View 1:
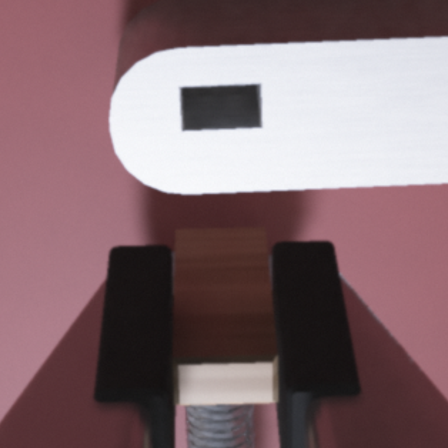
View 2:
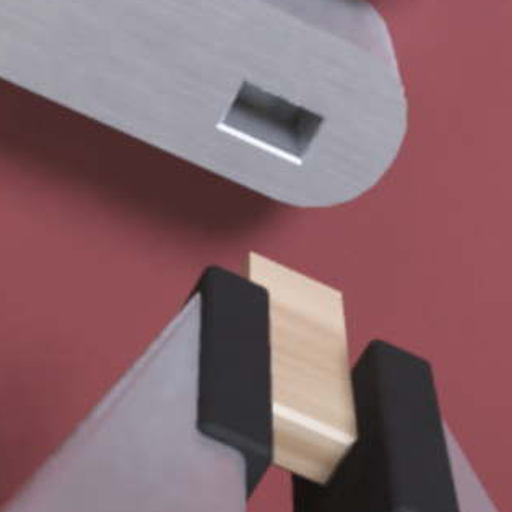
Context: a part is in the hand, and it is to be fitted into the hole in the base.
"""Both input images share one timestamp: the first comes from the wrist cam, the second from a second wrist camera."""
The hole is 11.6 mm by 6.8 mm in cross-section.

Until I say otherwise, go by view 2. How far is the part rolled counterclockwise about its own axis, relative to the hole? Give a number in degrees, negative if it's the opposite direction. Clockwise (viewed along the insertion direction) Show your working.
Across its tip, its midline runs from (242, 273) to (322, 309)
Matched to the hole, that would run from (241, 273) to (322, 308)
So it's rolled about 1° clockwise
Final answer: -1

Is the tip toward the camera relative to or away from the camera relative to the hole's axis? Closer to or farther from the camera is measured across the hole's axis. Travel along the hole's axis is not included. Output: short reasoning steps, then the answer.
View 2: tip at (282, 291), hole at (272, 122)
View 1: tip at (220, 247), hole at (221, 107)
Let g be the gap along the axis, d the offset away from view 2's camera, and s the offset to the right in view 2
s ≈ 0.3 mm
In view 2 it looks 17.9 mm out along the axis: 0.42 g + 0.91 d = 17.9
In view 1 it looks 16.9 mm out along the axis: 0.43 g - 0.79 d + 0.43 s = 16.9
Solving: g = 40.7 mm, d = 0.9 mm
Final answer: away

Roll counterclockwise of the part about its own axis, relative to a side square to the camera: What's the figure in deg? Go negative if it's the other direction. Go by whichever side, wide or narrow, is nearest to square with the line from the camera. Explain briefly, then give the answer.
Across its tip, its midline runs from (242, 273) to (322, 309)
Square to the camera, that would run from (237, 293) to (327, 289)
So it's rolled about 30° clockwise
Final answer: -30
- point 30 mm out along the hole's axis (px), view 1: (225, 208)
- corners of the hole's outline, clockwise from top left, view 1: (181, 88), (259, 84), (260, 126), (183, 129)
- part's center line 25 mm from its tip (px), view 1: (225, 374)
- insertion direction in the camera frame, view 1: [-0.01, -0.37, 0.93]
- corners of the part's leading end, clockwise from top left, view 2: (252, 255), (332, 292), (311, 326), (231, 290)
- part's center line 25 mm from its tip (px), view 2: (288, 434)
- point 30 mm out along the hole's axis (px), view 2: (276, 233)
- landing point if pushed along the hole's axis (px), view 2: (275, 129)
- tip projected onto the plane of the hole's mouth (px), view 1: (215, 102)
